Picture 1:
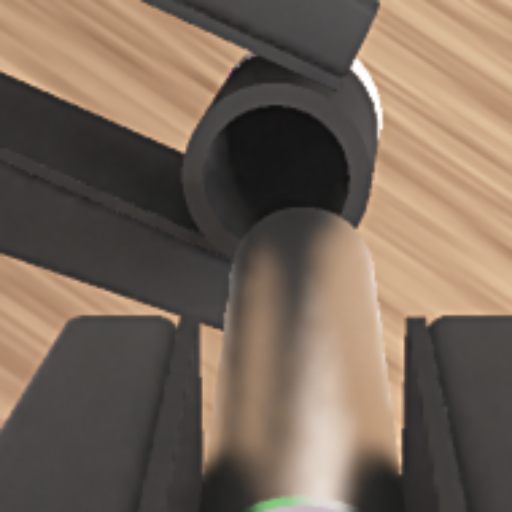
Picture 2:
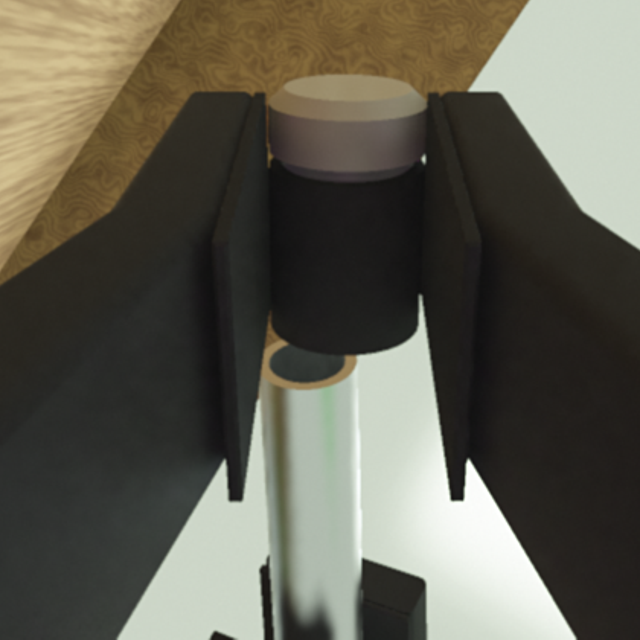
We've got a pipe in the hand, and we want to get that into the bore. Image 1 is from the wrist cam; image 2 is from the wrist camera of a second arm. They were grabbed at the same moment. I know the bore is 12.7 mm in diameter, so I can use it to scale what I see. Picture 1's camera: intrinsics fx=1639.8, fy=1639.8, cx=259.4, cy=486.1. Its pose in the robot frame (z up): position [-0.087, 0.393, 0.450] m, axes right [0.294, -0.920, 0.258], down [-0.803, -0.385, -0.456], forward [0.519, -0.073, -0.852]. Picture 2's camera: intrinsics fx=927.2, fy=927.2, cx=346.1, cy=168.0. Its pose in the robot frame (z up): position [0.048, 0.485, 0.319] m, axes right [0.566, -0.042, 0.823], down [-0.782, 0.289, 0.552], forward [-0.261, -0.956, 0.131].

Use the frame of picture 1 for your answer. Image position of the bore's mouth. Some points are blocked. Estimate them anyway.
(276, 179)
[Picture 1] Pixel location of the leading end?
(302, 276)
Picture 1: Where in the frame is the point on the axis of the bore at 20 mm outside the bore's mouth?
(251, 244)
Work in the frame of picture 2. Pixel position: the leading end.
(307, 361)
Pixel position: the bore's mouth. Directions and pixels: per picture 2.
(344, 320)
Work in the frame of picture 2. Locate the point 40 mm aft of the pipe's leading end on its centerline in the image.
(317, 617)
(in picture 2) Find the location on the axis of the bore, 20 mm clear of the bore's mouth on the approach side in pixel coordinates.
(342, 475)
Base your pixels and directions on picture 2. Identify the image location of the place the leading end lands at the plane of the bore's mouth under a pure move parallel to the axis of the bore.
(307, 299)
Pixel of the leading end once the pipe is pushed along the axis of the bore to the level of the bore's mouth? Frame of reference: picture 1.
(309, 249)
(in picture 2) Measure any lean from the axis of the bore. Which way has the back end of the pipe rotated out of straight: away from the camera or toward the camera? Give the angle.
Away from the camera, 4°
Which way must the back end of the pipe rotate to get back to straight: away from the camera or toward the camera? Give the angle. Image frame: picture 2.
Toward the camera, 4°
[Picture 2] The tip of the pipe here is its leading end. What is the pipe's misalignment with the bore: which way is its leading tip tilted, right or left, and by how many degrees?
Left, 2 degrees
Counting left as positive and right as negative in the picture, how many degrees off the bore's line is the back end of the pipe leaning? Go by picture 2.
-2°
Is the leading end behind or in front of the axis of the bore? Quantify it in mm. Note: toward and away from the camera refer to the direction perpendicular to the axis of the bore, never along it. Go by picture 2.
behind, 5 mm
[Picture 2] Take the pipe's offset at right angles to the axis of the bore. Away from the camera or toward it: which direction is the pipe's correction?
Toward the camera.
